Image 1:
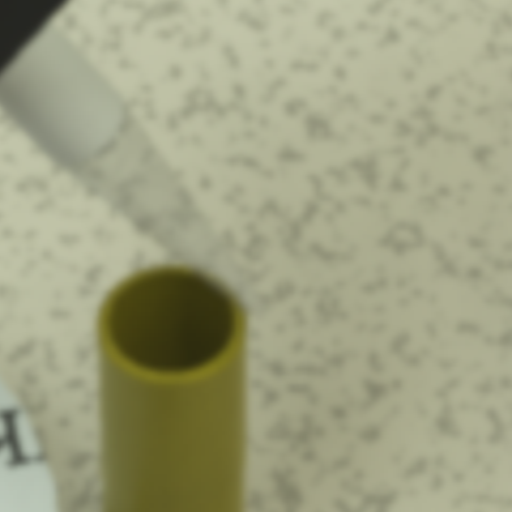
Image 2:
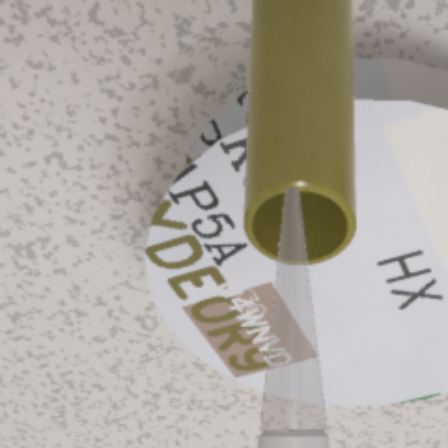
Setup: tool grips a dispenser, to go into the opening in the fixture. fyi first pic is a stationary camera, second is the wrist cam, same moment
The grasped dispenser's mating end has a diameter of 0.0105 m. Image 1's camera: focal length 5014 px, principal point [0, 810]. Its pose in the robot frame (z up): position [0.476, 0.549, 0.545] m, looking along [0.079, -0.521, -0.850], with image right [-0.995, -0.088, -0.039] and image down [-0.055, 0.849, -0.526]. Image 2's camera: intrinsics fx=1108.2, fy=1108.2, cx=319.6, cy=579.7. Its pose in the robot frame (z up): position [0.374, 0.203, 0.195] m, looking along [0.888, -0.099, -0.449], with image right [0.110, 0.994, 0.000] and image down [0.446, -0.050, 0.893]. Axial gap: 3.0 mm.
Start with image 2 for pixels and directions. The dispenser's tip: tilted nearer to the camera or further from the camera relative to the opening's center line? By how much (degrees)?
34° nearer
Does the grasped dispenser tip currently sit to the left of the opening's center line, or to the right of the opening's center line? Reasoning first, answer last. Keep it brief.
Tip at [292, 189], opening at [300, 227]
Gap along the axis ≈ 3.0 mm
Pushed straight in, it lands at [292, 175]
Its miss has a component of 8.4 px to the left
Scale that way ≈ 6.43 px/mm
Offset = 8.4 / 6.43 = 1.3 mm
Final answer: Left
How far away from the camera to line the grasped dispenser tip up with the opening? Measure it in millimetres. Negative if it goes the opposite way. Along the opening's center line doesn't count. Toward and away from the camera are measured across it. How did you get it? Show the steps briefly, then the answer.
Image 2: tip at [292, 189], opening at [300, 227]
Image 1: tip at [261, 312], opening at [171, 321]
Let g be the gap along the axis, d the offset away from image 2's camera, and s the offset to the right in image 2
s ≈ -1.3 mm
In image 2 it looks -5.4 mm out along the axis: 0.72 g + 0.7 d = -5.4
In image 1 it looks 10.8 mm across the axis (right is positive): -0.98 d - 0.22 s = 10.8
Solving: g = 2.9 mm, d = -10.7 mm
Final answer: 10.7
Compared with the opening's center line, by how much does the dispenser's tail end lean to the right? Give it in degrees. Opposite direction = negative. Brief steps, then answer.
Tip at [292, 189]
30 mm back along its center line: [293, 392]
If it were straight, that would be at [289, 349]
The difference has a component of 4.1 px to the right
At about 6.86 px/mm, that's 4.1 / 6.86 = 0.6 mm
Its tail end leans asin(0.6 / 30) = 1° that way, so its tip points to the left
Final answer: 1
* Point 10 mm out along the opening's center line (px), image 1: [170, 270]
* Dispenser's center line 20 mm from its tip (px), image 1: [167, 213]
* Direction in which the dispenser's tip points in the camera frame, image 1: [0.58, 0.51, 0.63]
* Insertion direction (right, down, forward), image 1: [0.04, 0.53, 0.85]
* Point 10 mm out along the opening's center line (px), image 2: [299, 275]
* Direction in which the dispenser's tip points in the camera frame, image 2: [0.00, -0.99, -0.13]
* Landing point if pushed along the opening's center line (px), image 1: [261, 327]
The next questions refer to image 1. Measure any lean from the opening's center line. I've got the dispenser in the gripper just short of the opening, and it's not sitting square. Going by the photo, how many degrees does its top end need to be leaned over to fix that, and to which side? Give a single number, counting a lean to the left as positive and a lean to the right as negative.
-34°
